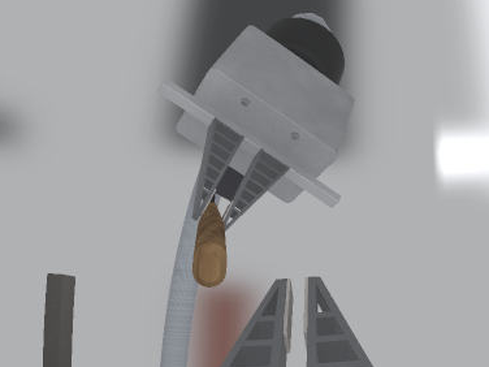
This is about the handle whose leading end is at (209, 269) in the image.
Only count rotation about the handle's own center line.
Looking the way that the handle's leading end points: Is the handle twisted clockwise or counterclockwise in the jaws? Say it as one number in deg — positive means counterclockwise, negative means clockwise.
-28

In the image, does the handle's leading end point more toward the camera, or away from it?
Toward

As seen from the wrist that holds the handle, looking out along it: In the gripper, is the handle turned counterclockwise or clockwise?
Clockwise
